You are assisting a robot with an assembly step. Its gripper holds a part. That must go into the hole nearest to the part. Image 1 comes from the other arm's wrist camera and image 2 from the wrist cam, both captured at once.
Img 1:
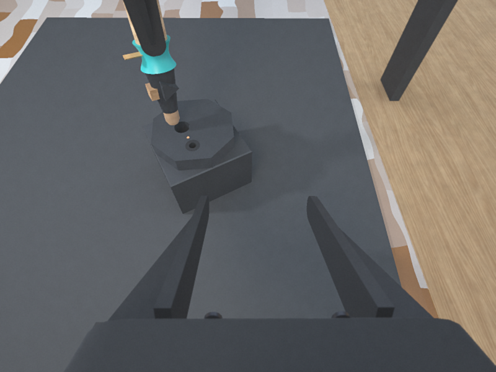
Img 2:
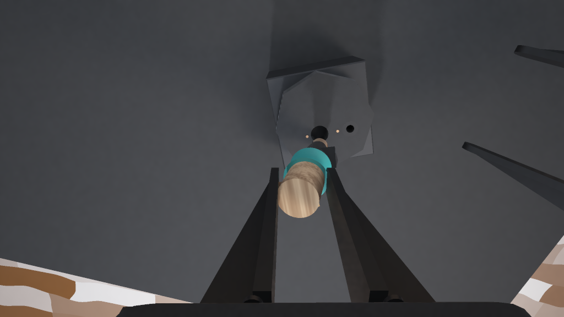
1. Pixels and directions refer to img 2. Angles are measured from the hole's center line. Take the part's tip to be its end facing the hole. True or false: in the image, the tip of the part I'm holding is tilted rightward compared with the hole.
True
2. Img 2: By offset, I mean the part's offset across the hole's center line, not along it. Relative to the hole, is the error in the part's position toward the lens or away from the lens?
Away from the lens
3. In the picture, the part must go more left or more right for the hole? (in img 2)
More right
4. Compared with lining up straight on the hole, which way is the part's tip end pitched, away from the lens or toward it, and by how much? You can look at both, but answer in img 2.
Away from the lens, 6°
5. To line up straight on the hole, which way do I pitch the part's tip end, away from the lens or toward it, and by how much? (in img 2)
Toward the lens, 6°
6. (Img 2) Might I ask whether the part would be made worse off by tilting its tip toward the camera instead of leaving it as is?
No
